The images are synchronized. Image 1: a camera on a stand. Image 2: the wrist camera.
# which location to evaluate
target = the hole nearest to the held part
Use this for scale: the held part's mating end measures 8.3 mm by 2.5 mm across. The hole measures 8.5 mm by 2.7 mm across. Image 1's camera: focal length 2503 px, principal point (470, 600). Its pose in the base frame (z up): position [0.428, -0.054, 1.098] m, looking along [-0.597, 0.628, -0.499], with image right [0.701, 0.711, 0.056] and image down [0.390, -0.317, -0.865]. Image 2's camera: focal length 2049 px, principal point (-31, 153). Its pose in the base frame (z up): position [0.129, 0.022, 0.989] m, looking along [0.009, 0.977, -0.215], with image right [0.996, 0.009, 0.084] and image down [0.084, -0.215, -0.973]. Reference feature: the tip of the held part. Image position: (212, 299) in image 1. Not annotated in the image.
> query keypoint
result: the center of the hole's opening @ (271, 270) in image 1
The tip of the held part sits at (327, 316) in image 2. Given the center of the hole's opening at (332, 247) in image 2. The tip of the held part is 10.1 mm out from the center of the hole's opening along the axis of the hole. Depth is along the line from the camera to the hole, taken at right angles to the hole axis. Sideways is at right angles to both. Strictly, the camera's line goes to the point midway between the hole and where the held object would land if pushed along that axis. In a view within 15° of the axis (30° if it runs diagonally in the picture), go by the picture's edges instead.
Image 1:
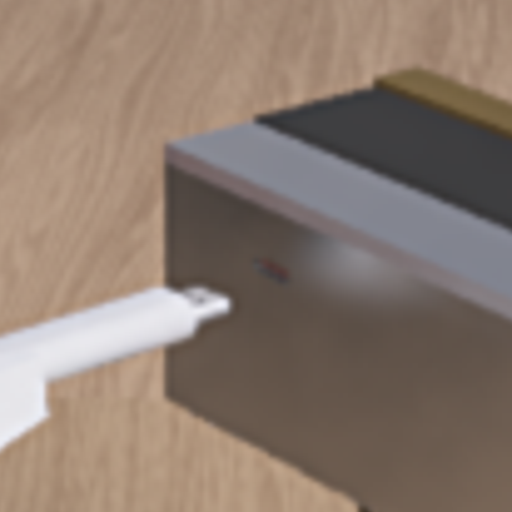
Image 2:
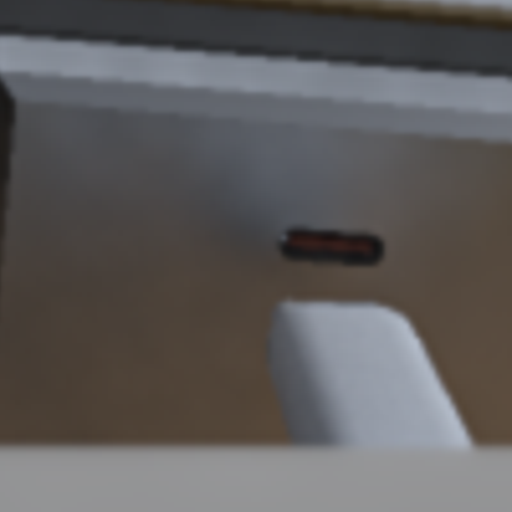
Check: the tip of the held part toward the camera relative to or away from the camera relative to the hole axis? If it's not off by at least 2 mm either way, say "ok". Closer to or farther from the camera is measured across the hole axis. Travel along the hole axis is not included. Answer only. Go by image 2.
ok

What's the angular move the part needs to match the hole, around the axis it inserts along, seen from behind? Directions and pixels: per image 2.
5 degrees clockwise

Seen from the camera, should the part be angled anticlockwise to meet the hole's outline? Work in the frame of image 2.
No

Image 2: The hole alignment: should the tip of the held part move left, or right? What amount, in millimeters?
Right, 3.0 mm
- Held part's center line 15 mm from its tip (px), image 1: (131, 325)
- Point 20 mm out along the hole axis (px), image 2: (378, 321)
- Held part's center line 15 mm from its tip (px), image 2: (355, 385)
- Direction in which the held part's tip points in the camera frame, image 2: [0.04, -0.24, 0.97]
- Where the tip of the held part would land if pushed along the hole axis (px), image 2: (306, 279)
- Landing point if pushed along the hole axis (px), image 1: (263, 284)
